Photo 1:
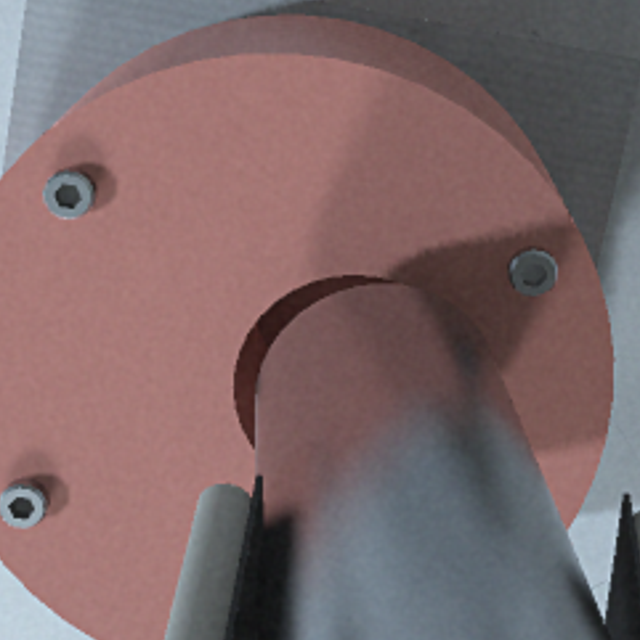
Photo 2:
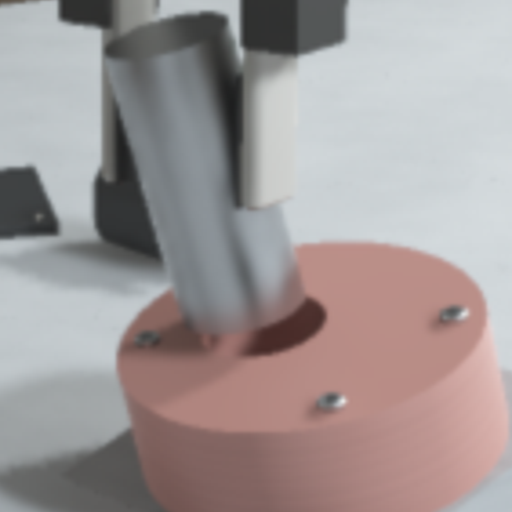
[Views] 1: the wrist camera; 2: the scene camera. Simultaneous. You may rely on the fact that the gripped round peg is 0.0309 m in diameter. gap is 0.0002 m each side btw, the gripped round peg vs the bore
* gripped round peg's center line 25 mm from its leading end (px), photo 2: (217, 214)
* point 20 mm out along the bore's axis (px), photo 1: (351, 469)
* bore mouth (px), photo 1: (353, 387)
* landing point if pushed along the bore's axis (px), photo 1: (377, 377)
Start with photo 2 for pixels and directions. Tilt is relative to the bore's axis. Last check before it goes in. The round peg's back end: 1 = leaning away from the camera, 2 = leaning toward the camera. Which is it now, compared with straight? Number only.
1
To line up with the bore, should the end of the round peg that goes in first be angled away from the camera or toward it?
away
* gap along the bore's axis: 5 mm
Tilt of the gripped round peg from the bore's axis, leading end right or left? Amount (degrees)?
2.6° right
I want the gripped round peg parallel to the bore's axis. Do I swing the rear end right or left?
right
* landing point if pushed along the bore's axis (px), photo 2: (247, 324)
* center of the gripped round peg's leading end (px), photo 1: (378, 396)
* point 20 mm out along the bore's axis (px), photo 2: (245, 253)
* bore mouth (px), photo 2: (262, 323)
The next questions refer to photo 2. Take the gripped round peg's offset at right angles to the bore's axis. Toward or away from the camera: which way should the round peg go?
Toward the camera
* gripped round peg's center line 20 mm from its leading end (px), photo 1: (397, 490)
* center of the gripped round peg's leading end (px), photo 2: (243, 306)
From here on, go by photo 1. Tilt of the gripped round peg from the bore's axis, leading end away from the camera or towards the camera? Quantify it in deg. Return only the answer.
2.7° towards
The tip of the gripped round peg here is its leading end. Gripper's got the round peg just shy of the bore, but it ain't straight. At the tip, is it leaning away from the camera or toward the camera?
Toward
